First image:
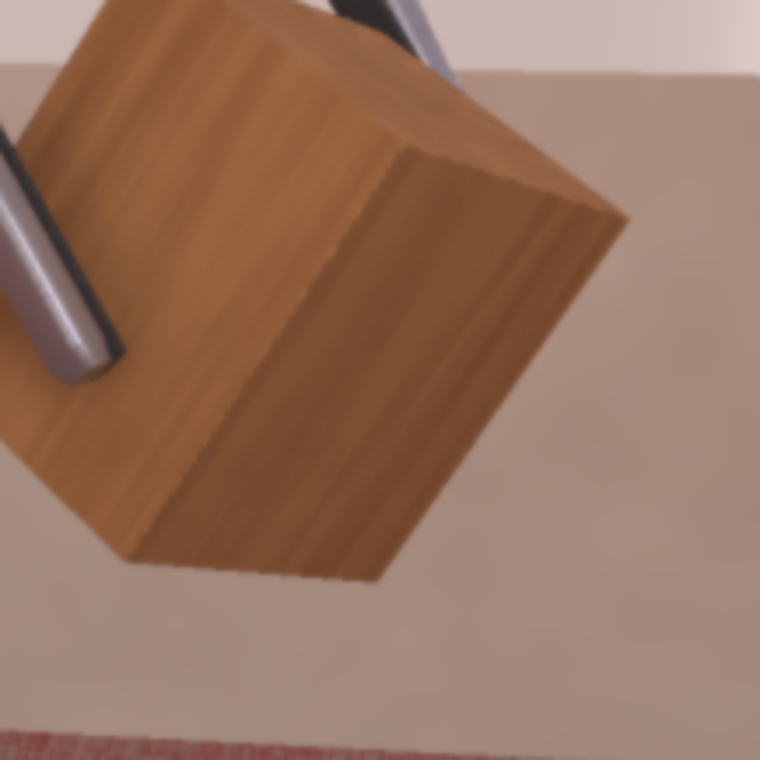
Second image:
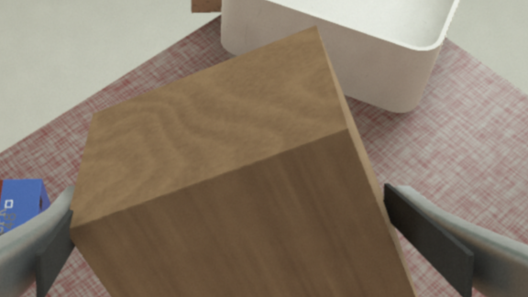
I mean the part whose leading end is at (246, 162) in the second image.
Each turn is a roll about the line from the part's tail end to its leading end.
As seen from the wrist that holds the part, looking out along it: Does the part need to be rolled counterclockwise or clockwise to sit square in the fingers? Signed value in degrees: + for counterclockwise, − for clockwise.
-24
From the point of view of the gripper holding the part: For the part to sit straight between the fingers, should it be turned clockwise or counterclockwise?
clockwise
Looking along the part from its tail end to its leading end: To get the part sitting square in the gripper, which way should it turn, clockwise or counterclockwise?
clockwise
